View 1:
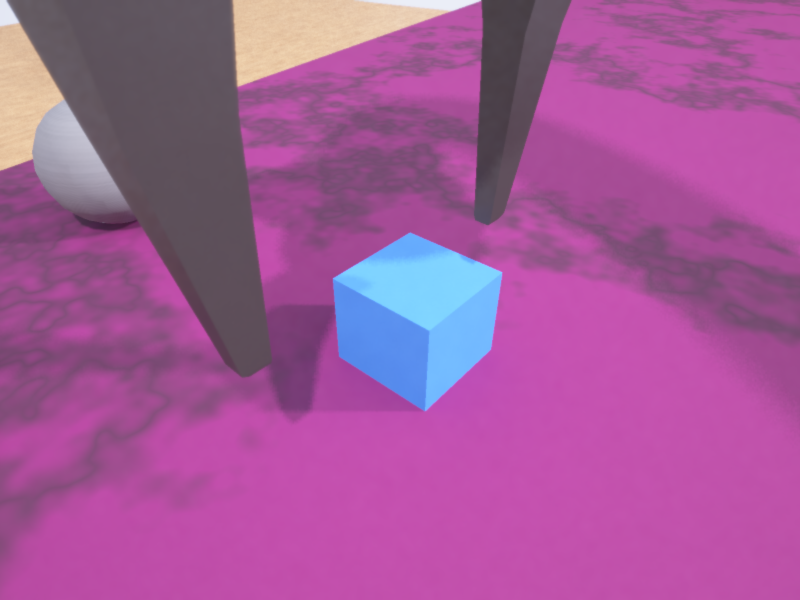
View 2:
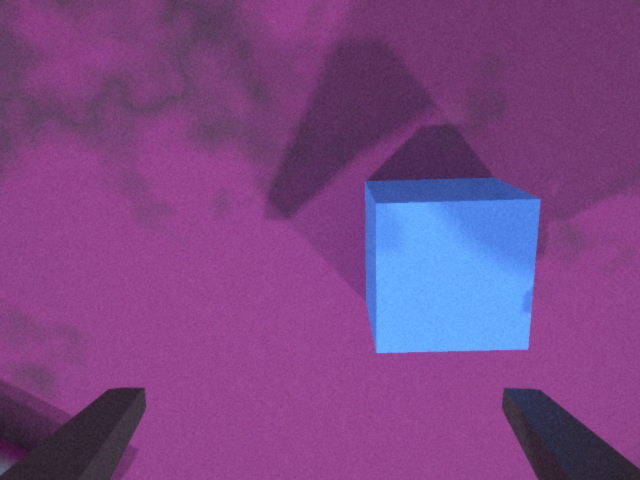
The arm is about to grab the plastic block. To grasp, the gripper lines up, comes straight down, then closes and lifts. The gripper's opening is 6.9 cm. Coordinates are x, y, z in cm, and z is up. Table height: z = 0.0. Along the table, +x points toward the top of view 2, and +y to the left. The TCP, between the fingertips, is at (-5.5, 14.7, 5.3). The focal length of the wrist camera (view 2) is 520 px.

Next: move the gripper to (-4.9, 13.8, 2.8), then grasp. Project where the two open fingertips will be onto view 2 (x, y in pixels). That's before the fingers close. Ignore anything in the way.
(217, 317) and (509, 318)

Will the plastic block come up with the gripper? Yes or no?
No

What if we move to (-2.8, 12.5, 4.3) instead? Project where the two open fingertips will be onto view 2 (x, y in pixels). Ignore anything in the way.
(264, 248) and (613, 248)

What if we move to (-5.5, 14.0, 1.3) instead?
(220, 314) and (479, 314)
